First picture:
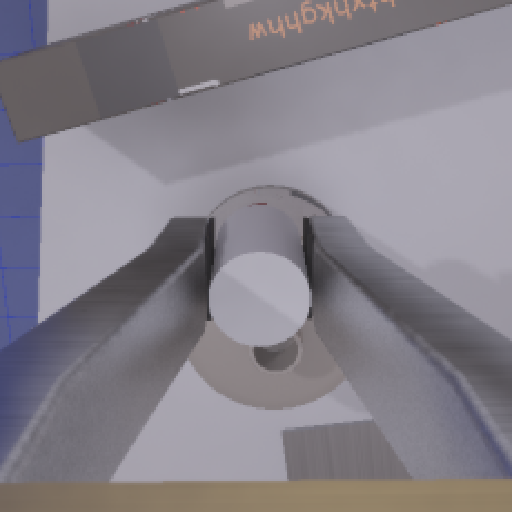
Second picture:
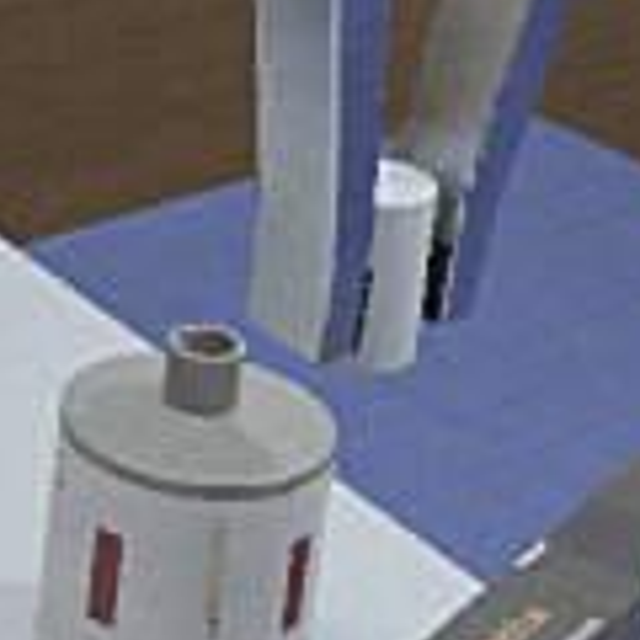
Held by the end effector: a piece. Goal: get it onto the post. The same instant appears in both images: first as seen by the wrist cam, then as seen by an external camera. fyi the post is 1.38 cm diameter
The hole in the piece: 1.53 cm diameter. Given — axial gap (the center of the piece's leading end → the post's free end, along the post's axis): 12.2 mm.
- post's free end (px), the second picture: (206, 341)
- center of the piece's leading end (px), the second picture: (358, 347)
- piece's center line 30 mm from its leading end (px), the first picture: (259, 297)
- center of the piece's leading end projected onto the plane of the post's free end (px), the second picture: (350, 411)
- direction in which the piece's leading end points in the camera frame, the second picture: [-0.09, 0.96, 0.25]
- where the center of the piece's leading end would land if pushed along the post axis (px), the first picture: (258, 228)
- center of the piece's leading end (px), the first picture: (258, 245)
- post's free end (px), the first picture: (275, 350)
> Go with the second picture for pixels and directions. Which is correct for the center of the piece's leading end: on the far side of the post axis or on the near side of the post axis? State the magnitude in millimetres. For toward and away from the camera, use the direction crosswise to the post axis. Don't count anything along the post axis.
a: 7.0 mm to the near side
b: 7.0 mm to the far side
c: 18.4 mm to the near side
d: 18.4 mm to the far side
c
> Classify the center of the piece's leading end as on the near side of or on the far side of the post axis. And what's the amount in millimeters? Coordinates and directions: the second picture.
near side, 18.4 mm
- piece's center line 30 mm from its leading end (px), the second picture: (379, 188)
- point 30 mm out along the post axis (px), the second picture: (224, 188)
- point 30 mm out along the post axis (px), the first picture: (279, 414)
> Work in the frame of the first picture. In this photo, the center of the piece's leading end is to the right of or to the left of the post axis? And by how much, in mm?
left, 3.0 mm
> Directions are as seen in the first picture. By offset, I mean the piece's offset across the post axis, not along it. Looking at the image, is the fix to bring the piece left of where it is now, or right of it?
The fix is to bring it right.
